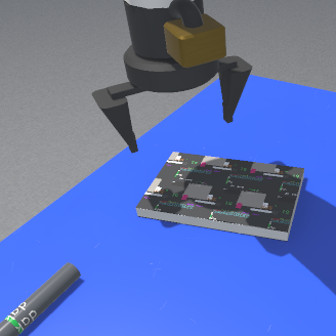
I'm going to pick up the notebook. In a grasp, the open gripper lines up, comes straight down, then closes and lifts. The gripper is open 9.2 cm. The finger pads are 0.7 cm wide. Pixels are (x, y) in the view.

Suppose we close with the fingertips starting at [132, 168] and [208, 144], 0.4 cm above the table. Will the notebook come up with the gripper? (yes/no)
no
